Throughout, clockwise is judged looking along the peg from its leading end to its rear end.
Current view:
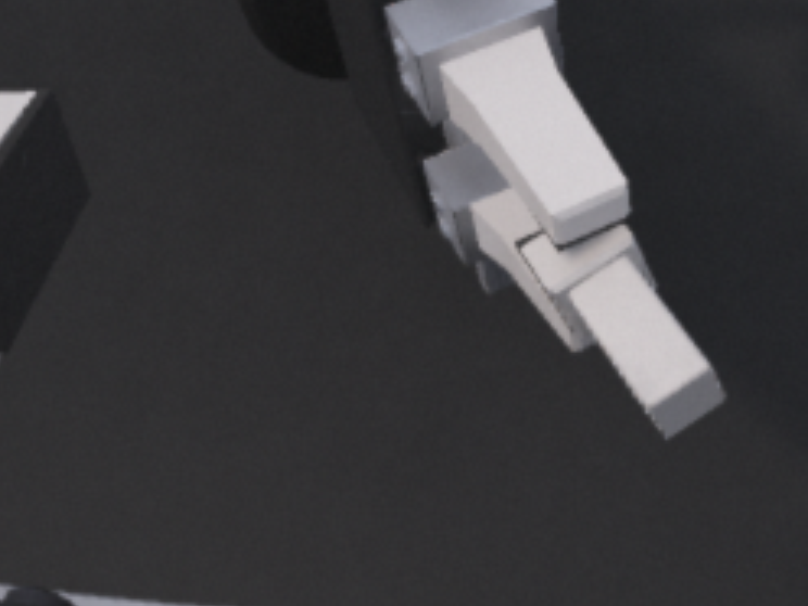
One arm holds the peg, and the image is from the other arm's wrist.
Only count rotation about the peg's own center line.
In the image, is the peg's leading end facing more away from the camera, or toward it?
toward
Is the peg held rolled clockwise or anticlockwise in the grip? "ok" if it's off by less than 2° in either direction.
anticlockwise
